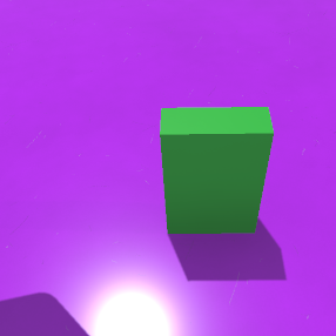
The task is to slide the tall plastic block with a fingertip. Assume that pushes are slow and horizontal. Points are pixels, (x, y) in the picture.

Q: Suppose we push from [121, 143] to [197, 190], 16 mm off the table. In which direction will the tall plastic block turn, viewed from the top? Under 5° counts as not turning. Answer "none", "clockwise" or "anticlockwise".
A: anticlockwise
